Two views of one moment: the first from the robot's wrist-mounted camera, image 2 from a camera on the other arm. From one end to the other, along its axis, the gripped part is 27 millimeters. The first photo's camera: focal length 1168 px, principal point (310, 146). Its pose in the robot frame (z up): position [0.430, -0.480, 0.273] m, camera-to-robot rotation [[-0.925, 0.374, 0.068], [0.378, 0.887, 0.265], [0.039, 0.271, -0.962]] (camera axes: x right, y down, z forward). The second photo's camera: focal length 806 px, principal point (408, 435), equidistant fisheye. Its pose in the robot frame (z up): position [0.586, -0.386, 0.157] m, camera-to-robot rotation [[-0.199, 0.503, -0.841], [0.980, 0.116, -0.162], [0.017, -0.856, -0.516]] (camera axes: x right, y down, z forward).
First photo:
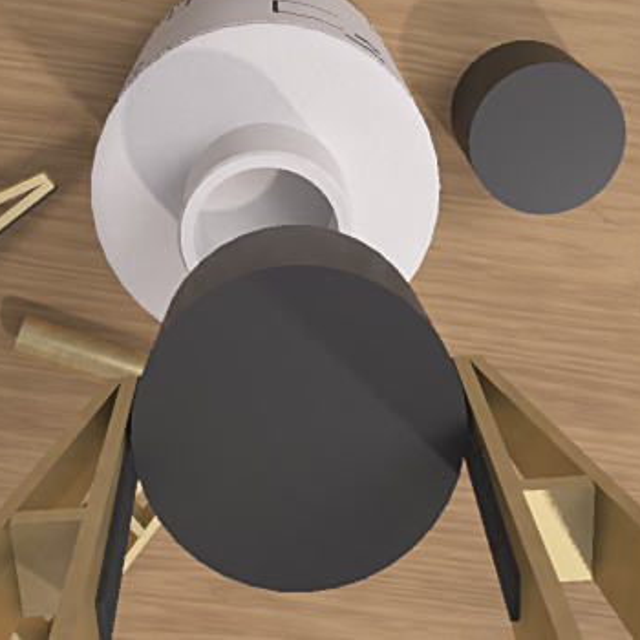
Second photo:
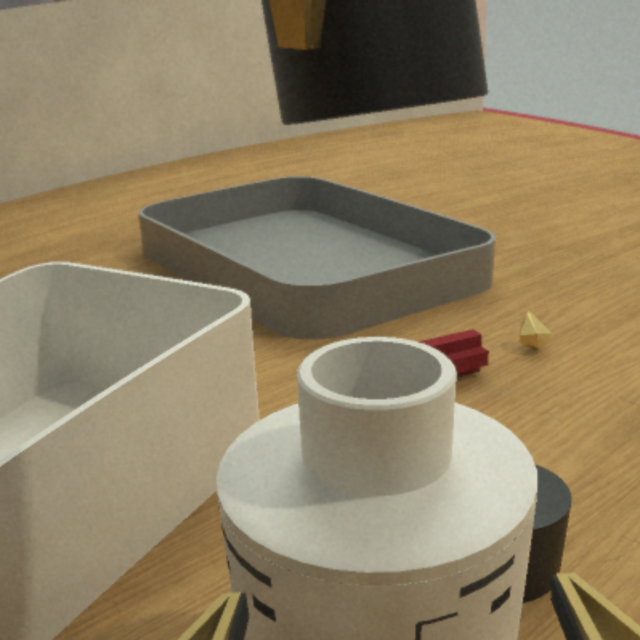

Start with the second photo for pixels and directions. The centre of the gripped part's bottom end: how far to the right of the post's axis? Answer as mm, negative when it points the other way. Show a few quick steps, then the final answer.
Leading end at (385, 107), post at (376, 368)
Gap along the axis ≈ 47.4 mm
Pushed straight on, it lands at (383, 360)
Its miss has a component of 7.2 px right
Scale that way ≈ 5.35 px/mm
Offset = 7.2 / 5.35 = 1.3 mm
Answer: 1.3
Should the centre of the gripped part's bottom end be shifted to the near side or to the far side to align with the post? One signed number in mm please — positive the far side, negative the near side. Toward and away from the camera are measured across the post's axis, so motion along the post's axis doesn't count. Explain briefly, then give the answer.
The second photo: leading end at (385, 107), post at (376, 368)
The first photo: leading end at (294, 360), post at (266, 237)
Let g be the gap along the axis, d the offset away from the second photo's camera, and s the offset to the right in the second photo
s ≈ 1.3 mm
In the second photo it looks 44.0 mm out along the axis: 0.9 g + 0.44 d = 44.0
In the first photo it looks 3.5 mm across the axis (right is positive): 0.81 d + 0.58 s = 3.5
Solving: g = 47.2 mm, d = 3.4 mm
Answer: -3.4
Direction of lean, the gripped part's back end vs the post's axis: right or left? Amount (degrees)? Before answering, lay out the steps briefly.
Leading end at (385, 107)
10 mm back along its center line: (376, 50)
If it were straight, that would be at (385, 49)
The difference has a component of 9.4 px left
At about 6.07 px/mm, that's 9.4 / 6.07 = 1.5 mm
Its back end leans asin(1.5 / 10) = 9° that way, so its leading end points right
Answer: Left, 9°
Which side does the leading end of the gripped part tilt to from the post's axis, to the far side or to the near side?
Near side
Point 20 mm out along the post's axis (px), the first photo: (266, 283)
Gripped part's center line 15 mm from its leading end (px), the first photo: (297, 395)
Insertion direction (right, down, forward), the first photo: [-0.04, -0.27, 0.96]
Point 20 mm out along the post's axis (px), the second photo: (376, 265)
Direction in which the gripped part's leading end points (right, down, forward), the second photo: [0.14, 0.89, 0.42]
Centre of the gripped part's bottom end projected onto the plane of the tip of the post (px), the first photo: (287, 232)
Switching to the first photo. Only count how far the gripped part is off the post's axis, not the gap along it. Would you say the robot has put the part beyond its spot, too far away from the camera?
No
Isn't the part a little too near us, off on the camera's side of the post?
Yes
